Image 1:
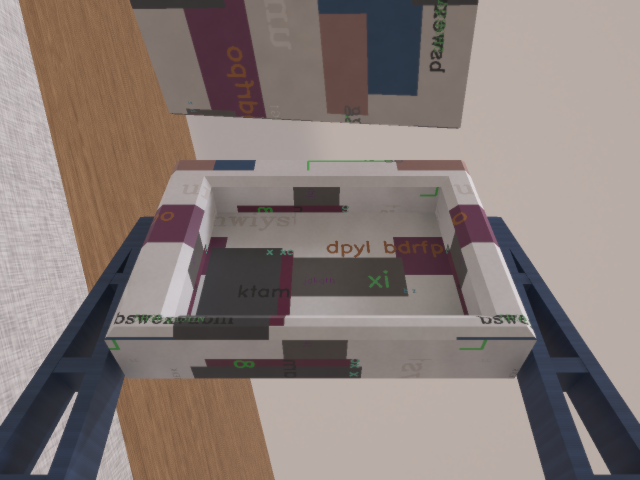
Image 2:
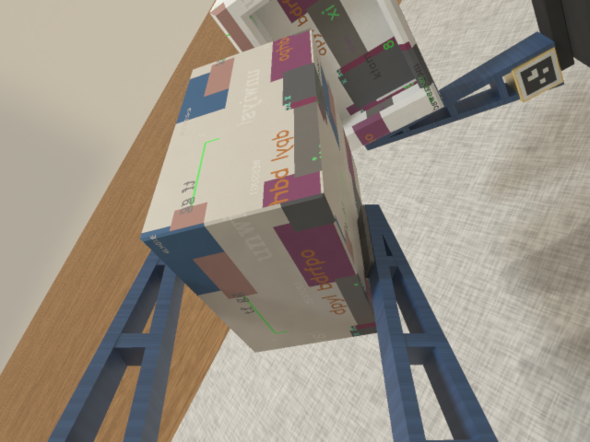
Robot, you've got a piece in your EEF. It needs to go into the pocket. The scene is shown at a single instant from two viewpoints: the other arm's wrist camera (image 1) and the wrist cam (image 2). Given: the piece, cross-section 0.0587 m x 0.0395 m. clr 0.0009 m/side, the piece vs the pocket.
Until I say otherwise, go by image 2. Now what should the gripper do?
Swing the piece's tail end 3 degrees left and 4 degrees toward the camera, pivoting on its leading end. Roll it 14 degrees counterclockwise, as seen from its tail end. Move the piece 19.9 mm right and 13.2 mm toward the camera. Then slide it straight in.

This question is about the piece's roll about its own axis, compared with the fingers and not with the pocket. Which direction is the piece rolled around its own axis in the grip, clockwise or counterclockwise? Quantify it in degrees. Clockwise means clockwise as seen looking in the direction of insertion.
Counterclockwise, 21 degrees
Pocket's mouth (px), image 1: x=327, y=235
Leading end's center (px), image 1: x=327, y=77
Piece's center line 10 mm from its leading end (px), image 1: x=323, y=31
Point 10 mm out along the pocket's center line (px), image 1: x=327, y=201
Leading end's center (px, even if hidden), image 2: x=283, y=123
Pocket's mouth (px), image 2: x=339, y=57
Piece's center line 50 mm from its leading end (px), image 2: x=281, y=230
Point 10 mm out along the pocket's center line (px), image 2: x=340, y=68
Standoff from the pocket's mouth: 26.5 mm
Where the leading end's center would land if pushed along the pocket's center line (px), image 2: x=287, y=88
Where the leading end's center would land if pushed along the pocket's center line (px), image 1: x=326, y=173

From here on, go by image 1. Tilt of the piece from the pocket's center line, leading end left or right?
Right
